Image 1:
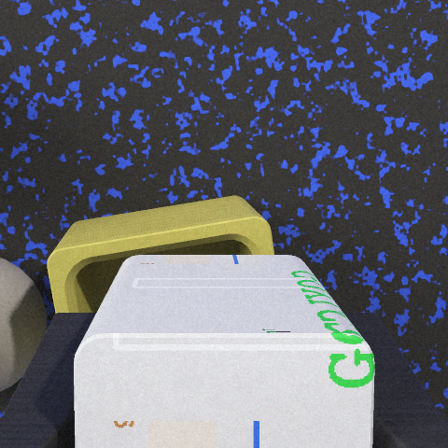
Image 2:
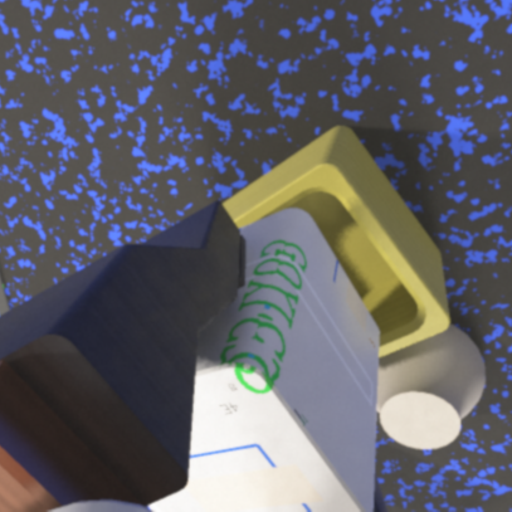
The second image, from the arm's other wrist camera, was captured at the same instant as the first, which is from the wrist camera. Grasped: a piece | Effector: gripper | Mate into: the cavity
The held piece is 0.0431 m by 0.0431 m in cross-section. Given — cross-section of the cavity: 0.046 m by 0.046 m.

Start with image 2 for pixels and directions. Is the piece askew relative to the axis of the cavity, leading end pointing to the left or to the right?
left
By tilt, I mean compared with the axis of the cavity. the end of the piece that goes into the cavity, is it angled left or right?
left
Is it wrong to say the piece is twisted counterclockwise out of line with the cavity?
Yes
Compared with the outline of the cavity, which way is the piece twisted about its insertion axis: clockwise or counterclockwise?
It's twisted clockwise.
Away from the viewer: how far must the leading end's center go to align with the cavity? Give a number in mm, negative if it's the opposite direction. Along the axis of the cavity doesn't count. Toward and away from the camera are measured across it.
3.2
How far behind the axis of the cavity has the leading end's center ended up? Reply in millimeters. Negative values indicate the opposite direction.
-3.2
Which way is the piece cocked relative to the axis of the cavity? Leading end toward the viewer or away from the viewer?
toward
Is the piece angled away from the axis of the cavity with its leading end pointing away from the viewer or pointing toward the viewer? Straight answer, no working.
toward
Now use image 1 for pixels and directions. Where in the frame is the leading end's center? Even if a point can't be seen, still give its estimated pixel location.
[213, 346]
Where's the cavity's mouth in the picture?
[175, 340]
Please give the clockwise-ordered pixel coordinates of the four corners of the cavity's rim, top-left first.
[69, 268], [251, 237], [275, 408], [100, 441]
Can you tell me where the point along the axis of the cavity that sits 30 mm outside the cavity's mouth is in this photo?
[181, 402]
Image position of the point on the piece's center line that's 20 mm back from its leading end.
[216, 387]
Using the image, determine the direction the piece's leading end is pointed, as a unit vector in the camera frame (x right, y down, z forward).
[0.00, -0.08, 1.00]
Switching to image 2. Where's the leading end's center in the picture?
[270, 299]
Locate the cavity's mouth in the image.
[307, 291]
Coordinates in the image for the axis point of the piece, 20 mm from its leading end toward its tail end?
[251, 357]
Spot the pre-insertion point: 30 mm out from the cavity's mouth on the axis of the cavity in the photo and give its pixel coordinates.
[285, 366]
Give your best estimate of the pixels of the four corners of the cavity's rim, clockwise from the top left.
[197, 266], [325, 185], [427, 320], [291, 377]
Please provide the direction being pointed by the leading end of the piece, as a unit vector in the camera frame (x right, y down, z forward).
[0.24, -0.49, 0.84]
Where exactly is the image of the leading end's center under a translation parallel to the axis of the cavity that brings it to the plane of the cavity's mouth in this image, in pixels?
[280, 272]
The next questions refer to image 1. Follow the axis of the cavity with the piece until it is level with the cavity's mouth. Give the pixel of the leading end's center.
[207, 324]
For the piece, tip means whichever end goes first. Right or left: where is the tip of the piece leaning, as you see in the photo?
right
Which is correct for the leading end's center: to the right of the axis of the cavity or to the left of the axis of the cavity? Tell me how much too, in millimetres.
8.8 mm right
